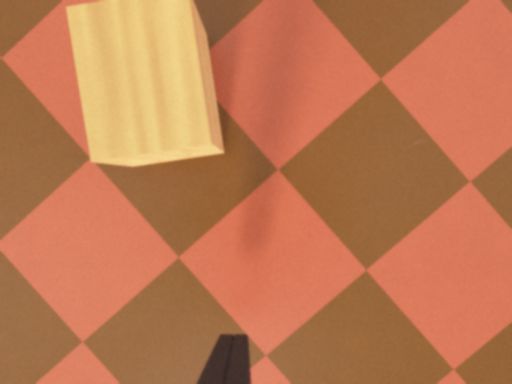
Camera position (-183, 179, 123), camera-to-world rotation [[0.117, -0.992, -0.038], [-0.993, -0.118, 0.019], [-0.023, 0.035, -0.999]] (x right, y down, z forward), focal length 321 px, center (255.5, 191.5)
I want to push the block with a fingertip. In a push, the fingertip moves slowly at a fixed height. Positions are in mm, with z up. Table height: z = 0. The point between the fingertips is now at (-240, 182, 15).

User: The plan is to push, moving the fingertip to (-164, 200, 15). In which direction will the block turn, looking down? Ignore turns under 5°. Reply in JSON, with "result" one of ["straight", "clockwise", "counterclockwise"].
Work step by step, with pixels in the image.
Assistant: The push goes from (234, 345) to (208, 116).
In the image, it goes mostly up.
The center of mass is at (156, 90).
The push's line passes right of the center of mass.
Pushing up, right of the center of mass, turns it counterclockwise.
Answer: {"result": "counterclockwise"}

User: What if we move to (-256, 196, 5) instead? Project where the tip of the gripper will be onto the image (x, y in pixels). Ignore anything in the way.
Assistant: (195, 366)
